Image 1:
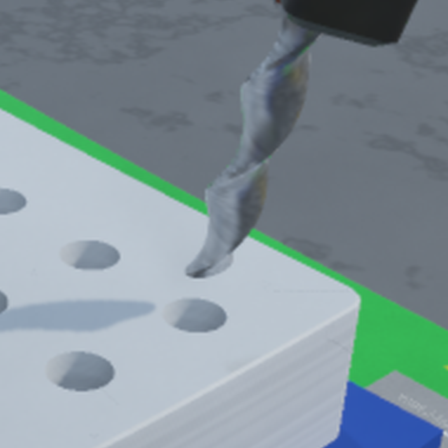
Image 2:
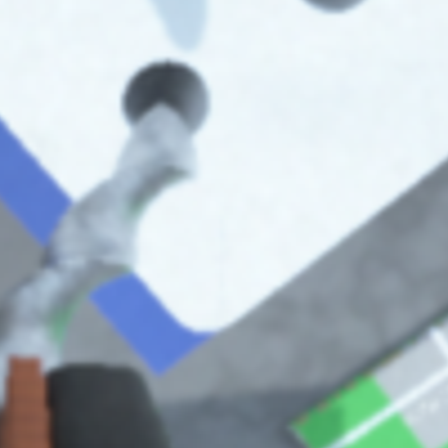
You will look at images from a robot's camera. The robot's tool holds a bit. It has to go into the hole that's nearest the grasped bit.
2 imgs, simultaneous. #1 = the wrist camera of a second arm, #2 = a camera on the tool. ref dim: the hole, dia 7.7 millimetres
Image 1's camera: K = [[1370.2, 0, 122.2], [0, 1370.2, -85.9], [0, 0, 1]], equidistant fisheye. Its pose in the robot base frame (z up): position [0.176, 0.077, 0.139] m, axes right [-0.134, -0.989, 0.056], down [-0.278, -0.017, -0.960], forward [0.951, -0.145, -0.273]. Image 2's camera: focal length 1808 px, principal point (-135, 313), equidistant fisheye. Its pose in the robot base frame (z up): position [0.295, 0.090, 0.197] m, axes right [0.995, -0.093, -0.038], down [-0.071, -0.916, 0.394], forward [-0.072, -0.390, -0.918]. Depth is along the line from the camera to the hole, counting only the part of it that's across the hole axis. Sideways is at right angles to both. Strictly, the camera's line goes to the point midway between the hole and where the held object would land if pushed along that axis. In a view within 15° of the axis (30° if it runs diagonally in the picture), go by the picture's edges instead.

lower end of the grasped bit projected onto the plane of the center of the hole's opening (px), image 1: (204, 315)
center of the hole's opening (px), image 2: (166, 103)
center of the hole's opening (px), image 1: (194, 315)
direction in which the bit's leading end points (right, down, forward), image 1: [-0.18, 0.77, 0.62]

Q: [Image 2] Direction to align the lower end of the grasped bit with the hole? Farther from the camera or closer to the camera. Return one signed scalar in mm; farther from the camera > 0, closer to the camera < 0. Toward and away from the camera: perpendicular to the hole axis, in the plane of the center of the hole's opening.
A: -1

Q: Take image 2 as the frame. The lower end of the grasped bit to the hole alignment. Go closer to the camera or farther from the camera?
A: closer
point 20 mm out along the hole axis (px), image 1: (208, 164)
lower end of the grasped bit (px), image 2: (175, 141)
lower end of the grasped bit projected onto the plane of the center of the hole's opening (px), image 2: (165, 116)
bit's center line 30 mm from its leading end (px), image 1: (275, 88)
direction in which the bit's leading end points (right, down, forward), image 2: [0.42, -0.45, 0.78]
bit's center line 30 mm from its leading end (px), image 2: (48, 310)
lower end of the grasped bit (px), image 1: (209, 265)
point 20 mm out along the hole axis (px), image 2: (198, 181)
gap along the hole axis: 7 mm
